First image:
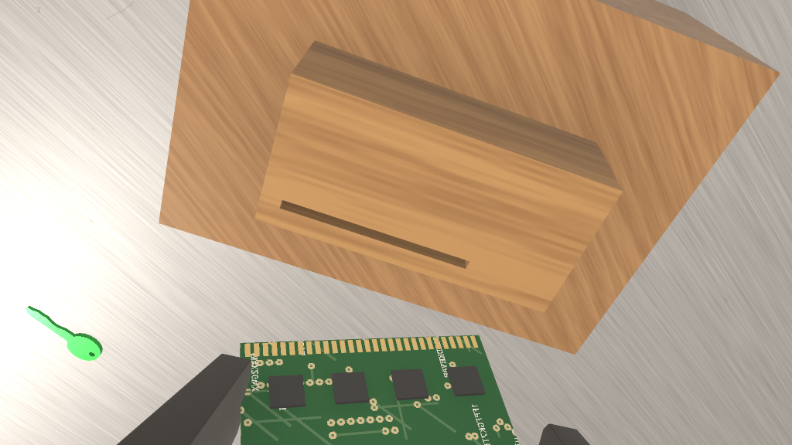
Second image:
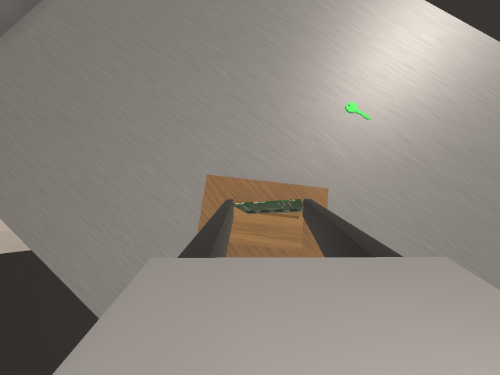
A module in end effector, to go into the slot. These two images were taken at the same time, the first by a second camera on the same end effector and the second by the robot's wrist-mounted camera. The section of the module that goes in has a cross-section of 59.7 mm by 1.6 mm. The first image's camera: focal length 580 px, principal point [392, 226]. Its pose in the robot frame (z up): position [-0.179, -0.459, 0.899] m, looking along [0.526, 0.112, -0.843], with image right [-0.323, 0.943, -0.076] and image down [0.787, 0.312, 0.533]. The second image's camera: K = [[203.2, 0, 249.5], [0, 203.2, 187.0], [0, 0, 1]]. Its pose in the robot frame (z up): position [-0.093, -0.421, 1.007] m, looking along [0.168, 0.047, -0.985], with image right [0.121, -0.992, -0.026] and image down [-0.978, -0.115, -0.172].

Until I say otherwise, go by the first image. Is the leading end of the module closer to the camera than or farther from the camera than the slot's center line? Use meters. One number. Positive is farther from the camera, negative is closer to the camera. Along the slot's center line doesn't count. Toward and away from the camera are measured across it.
0.000
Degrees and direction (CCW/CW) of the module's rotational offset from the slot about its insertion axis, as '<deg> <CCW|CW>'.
7 CCW
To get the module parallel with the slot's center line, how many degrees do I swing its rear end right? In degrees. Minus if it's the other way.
-17
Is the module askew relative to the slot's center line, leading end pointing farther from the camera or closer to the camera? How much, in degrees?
9° closer
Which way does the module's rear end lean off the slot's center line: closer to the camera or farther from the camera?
farther
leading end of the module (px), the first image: [365, 340]
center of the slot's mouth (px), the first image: [376, 235]
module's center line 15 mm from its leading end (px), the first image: [376, 394]
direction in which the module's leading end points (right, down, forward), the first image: [-0.19, -0.68, 0.71]
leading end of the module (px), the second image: [275, 212]
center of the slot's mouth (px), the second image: [273, 214]
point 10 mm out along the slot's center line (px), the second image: [274, 214]
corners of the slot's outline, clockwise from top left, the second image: [249, 210], [298, 216], [298, 218], [249, 212]
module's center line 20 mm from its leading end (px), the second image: [271, 208]
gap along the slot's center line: 0.046 m
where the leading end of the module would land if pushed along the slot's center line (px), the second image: [272, 214]
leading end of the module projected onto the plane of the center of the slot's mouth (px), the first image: [382, 237]
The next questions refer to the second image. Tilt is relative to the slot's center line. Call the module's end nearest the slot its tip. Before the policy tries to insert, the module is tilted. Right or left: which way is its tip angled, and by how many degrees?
Right, 18 degrees
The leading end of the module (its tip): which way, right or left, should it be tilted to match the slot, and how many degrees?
Left, 18°
